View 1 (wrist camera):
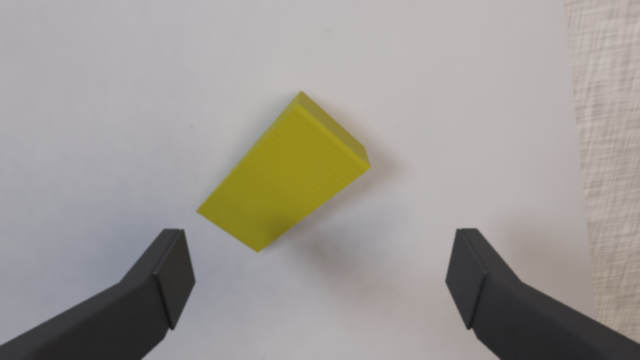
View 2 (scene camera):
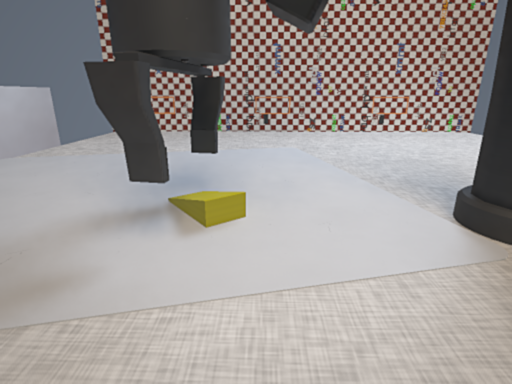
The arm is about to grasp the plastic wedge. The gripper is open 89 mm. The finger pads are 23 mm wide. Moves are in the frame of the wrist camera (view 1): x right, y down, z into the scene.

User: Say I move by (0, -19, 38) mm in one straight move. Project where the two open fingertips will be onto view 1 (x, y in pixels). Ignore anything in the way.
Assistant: (222, 195) and (418, 195)

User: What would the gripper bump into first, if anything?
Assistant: The plastic wedge
